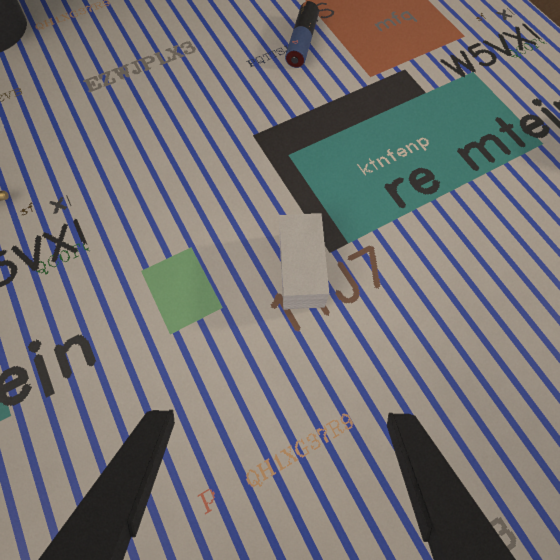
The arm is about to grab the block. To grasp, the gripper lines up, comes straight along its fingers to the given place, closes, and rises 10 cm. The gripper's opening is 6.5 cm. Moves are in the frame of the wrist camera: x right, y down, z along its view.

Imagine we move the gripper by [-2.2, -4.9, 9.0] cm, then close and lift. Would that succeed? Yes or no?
No

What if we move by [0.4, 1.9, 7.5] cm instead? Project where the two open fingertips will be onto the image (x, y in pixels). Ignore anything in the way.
[222, 402] and [354, 404]

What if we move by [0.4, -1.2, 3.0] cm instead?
[206, 357] and [377, 360]

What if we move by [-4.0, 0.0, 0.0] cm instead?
[43, 415] and [256, 418]

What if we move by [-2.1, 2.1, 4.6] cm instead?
[152, 428] and [306, 430]
